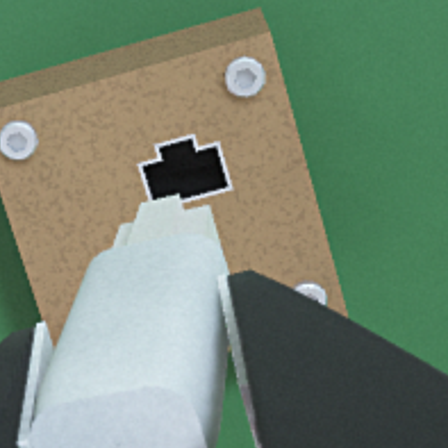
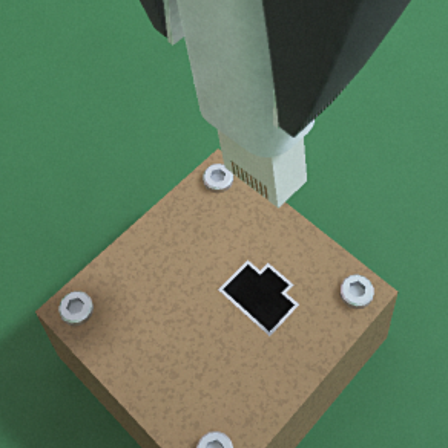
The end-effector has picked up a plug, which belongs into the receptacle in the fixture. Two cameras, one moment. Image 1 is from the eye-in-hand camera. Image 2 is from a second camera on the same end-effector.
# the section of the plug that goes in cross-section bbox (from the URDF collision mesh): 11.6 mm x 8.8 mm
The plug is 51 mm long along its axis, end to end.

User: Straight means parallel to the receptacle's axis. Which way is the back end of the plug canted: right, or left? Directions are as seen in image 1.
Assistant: It's canted left.
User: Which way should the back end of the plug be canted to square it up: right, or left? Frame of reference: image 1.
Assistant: It should be canted right.
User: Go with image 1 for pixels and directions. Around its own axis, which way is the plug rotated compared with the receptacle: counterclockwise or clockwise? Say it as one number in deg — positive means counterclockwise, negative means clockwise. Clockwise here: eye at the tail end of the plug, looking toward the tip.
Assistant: -1
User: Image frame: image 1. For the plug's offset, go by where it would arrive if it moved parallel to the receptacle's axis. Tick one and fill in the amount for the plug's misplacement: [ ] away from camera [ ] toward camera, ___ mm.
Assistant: Toward camera, 3.5 mm
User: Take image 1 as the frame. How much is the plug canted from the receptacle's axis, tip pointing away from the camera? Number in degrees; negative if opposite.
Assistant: -1
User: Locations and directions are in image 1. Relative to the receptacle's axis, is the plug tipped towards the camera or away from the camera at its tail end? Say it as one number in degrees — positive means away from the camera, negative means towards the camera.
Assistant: 1
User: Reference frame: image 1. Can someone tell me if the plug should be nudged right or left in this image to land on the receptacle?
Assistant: It should be nudged right.
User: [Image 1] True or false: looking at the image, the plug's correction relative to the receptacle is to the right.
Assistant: True
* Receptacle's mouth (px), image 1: (185, 176)
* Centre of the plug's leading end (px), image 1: (171, 238)
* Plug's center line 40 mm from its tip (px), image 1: (133, 391)
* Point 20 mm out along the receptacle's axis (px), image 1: (187, 218)
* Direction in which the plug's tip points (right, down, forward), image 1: [0.14, -0.27, 0.95]
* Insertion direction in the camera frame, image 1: [0.05, -0.24, 0.97]
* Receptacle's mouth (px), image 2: (258, 297)
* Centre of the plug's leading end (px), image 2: (265, 174)
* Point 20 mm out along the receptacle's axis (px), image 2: (256, 247)
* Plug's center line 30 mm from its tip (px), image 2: (246, 42)
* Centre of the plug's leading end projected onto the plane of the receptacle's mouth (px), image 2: (267, 278)
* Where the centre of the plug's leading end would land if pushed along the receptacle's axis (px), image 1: (171, 155)
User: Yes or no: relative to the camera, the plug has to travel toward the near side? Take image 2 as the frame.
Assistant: Yes
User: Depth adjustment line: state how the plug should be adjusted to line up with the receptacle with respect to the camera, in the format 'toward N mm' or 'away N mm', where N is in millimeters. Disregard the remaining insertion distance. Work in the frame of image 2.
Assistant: toward 3.6 mm
